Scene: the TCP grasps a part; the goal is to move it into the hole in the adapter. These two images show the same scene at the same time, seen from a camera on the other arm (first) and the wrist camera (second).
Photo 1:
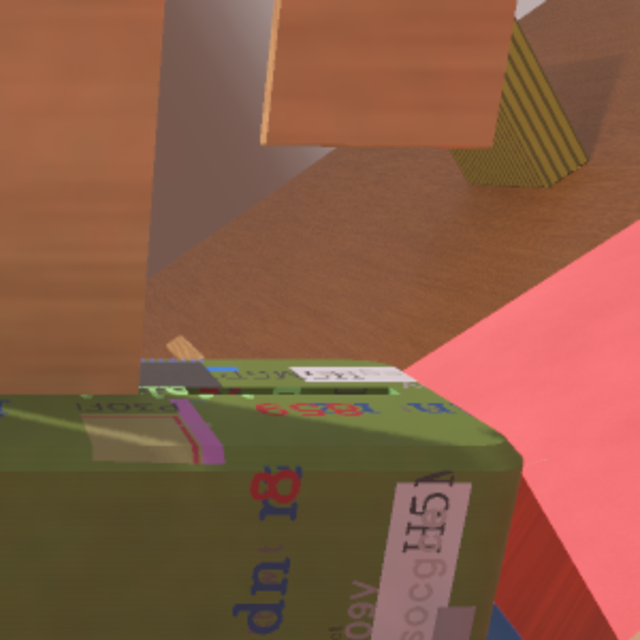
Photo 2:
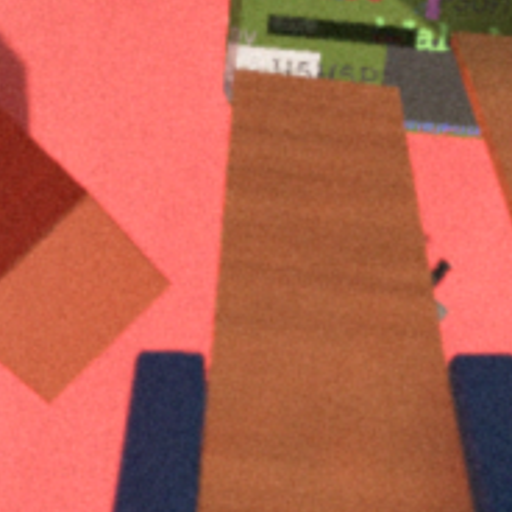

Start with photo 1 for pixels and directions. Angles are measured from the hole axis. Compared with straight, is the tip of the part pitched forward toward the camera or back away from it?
The tip is pitched forward toward the camera.
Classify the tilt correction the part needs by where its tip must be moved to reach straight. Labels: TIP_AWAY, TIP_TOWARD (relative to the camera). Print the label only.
TIP_AWAY
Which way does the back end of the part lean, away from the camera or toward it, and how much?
Away from the camera, 2.0 degrees.
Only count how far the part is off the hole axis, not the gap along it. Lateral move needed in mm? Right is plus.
-5 mm
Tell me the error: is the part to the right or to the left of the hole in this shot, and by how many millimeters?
To the right, 5 millimeters
